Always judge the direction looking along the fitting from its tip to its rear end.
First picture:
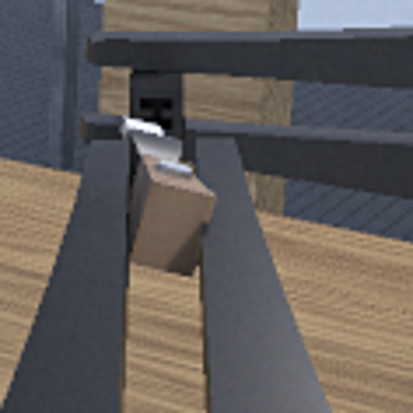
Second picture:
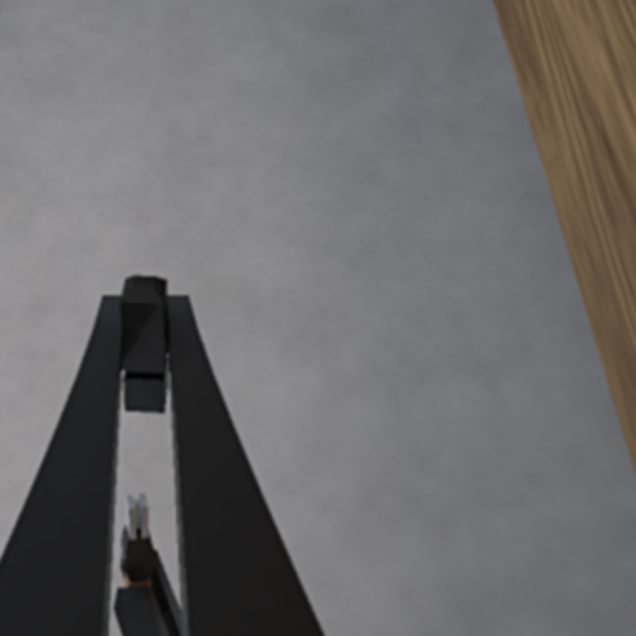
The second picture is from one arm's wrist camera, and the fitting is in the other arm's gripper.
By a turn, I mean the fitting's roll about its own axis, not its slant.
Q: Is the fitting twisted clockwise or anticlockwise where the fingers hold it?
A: Anticlockwise
